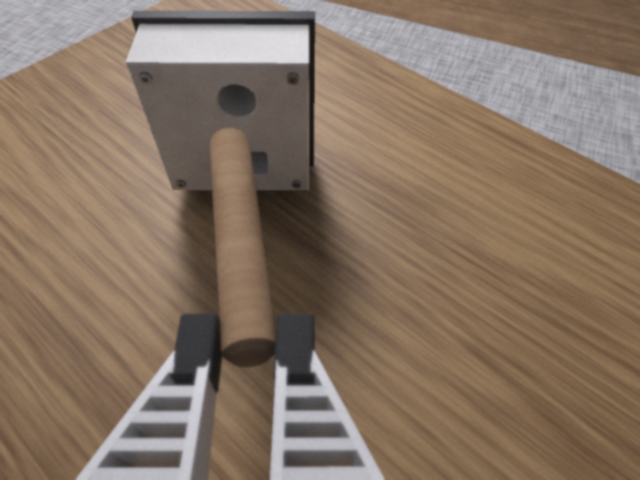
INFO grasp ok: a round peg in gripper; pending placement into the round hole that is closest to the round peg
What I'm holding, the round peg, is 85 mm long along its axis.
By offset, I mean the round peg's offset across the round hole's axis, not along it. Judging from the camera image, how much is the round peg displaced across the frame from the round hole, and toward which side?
0.7 mm toward the left
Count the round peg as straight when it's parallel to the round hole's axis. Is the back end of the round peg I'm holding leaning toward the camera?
Yes.
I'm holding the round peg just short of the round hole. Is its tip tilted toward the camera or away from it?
Away from the camera.
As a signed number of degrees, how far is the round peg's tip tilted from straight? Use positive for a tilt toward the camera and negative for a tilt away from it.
-6°
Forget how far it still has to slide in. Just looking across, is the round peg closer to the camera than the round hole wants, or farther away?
farther away
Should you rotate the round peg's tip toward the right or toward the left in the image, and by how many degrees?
Toward the right, 9°
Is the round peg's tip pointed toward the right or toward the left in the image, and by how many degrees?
Toward the left, 9°
